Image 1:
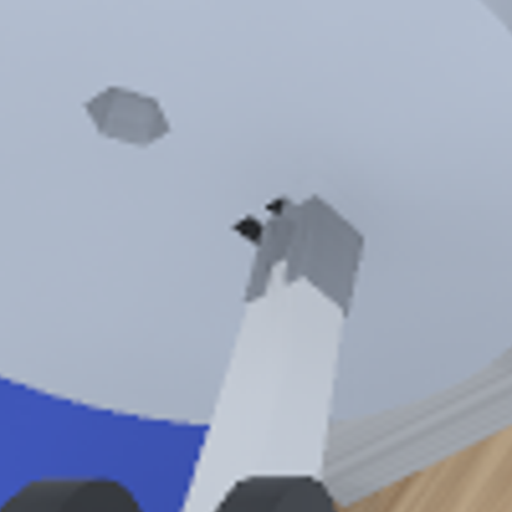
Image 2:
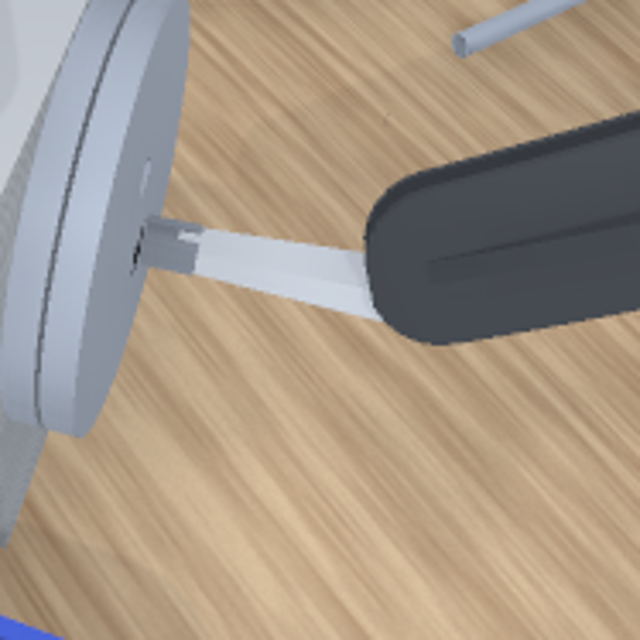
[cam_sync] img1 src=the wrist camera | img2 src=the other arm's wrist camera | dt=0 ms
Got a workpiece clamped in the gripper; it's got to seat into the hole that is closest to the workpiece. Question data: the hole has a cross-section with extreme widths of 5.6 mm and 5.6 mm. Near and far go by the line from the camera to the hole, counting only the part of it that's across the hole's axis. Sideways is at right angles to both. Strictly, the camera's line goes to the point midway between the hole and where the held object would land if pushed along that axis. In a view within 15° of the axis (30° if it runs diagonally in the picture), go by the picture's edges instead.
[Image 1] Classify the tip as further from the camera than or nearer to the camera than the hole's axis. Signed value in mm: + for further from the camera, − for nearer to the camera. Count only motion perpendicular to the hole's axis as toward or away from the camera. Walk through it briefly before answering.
Image 1: tip at (314, 227), hole at (287, 233)
Image 2: tip at (143, 239), hole at (138, 248)
Let g be the gap along the axis, d the offset away from image 1's camera, and s the offset to the right in image 1
s ≈ 1.8 mm
In image 1 it looks -0.9 mm out along the axis: 0.75 g + 0.66 d - 0.01 s = -0.9
In image 2 it looks -1.4 mm across the axis (down is positive): 1.0 d + 0.1 s = -1.4
Solving: g = 0.2 mm, d = -1.6 mm
=> -1.6
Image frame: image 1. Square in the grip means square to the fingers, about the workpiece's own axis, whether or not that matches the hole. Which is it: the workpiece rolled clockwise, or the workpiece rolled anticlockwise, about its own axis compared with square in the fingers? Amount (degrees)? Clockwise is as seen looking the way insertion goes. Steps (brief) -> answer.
Across its tip, its midline runs from (290, 206) to (338, 247)
Square in the fingers, that would run from (307, 202) to (322, 251)
So it's rolled about 30° anticlockwise
=> Anticlockwise, 30 deg
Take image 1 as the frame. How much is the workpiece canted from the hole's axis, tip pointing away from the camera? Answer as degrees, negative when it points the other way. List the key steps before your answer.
If it were straight, the workpiece would be seen about 48° from end-on
It's seen about 47° from end-on
Its rear end leans 48 - 47 = 1° nearer to the camera, so its tip points further from the camera
=> +1
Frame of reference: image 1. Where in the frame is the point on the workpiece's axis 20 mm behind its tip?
(264, 445)
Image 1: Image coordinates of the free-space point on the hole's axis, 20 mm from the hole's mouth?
(230, 453)
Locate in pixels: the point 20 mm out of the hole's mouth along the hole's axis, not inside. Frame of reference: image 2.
(282, 280)
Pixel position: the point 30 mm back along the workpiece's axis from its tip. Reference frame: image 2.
(357, 283)
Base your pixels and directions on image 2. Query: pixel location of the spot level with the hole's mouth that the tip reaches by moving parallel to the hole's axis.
(142, 238)
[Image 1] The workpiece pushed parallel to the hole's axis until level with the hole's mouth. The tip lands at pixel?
(315, 225)
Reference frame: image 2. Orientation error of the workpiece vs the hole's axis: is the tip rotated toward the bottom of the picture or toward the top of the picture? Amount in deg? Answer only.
Down, 1 deg
